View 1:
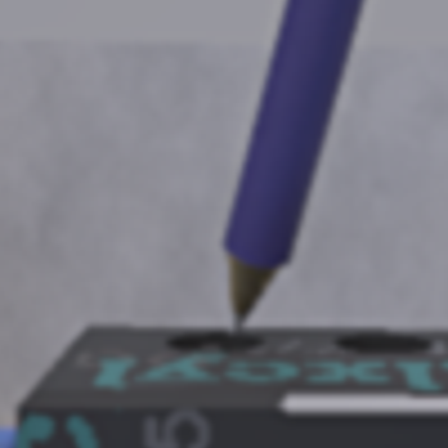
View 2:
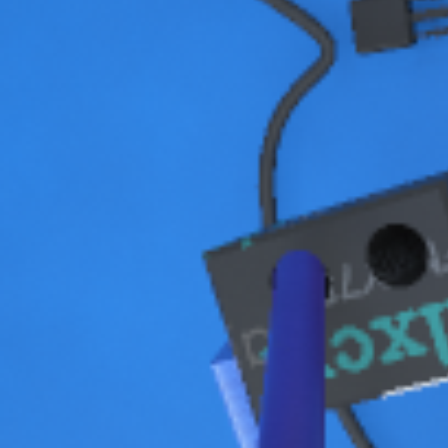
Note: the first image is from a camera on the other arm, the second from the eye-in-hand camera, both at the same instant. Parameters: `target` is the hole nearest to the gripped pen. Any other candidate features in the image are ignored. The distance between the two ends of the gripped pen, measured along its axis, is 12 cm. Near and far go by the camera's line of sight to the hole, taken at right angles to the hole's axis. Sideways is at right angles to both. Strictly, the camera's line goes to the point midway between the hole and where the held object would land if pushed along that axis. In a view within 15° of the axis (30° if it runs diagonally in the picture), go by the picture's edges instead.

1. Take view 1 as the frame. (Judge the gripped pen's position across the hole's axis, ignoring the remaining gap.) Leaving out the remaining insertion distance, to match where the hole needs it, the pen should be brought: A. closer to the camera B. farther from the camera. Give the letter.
A
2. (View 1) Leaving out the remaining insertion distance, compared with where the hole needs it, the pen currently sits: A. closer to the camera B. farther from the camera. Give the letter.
B
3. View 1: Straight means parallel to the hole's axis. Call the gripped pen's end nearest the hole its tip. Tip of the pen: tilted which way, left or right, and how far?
13° to the left
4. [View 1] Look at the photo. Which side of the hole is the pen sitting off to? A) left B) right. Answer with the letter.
B
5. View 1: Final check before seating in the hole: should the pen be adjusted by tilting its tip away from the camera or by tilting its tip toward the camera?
It should be adjusted by tilting its tip 15° toward the camera.
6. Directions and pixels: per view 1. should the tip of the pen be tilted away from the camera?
no
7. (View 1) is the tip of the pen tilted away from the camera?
yes
